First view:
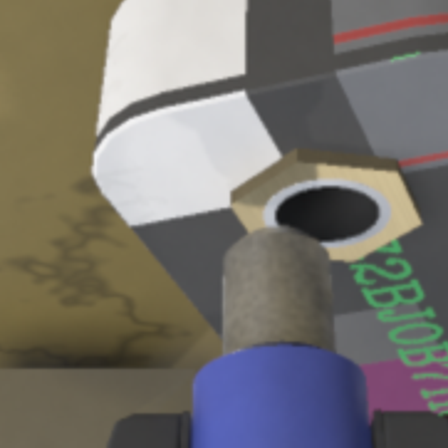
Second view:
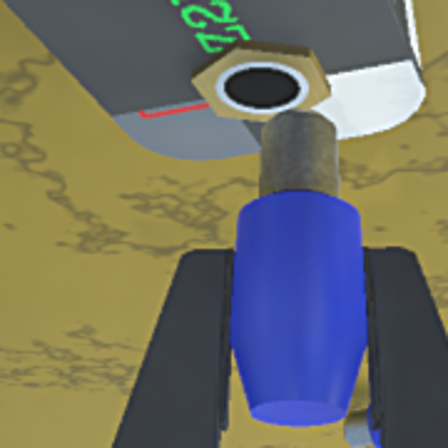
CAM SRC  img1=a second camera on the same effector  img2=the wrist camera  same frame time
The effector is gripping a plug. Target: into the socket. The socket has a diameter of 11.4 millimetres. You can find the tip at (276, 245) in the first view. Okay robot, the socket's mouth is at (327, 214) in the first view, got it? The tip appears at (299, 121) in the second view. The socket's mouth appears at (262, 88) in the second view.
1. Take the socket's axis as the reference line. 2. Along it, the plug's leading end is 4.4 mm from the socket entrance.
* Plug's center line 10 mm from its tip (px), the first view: (278, 342)
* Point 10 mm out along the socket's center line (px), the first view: (332, 305)
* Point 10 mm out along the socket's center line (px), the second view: (259, 153)
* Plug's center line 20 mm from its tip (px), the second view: (298, 269)
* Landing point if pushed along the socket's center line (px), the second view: (299, 94)
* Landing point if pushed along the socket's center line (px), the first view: (275, 207)
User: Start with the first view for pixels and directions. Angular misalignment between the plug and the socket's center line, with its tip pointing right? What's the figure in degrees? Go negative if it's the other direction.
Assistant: -1
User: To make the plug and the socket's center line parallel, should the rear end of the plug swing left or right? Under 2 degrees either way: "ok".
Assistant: ok
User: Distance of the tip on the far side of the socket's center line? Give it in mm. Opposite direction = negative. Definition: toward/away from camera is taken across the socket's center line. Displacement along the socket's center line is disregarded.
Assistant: -1.8
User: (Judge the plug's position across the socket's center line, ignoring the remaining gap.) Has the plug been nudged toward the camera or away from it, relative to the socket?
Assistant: Toward it
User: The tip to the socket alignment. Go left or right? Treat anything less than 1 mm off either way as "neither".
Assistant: Right
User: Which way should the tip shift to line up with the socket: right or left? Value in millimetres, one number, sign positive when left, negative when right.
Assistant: -5.5
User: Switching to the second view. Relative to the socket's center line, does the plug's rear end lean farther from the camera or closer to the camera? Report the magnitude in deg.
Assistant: 0 degrees
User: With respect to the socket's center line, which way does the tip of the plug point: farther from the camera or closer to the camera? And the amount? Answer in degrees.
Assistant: 0 degrees
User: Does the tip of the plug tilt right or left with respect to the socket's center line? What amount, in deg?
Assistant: 1 degree right
